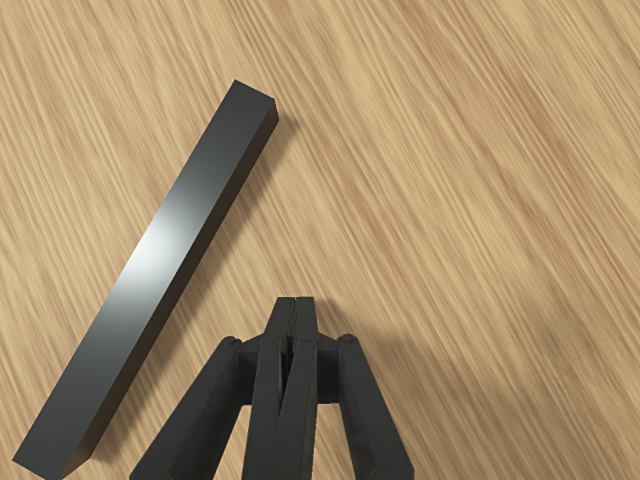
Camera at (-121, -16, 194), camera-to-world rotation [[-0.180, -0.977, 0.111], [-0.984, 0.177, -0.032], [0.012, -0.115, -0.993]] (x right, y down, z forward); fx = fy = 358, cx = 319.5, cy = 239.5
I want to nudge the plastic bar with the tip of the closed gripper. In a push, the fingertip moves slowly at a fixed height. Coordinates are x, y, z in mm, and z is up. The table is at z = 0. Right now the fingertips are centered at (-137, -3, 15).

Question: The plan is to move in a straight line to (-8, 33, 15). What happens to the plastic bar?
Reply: It slides, and turns counterclockwise by about 25° (seen from above).
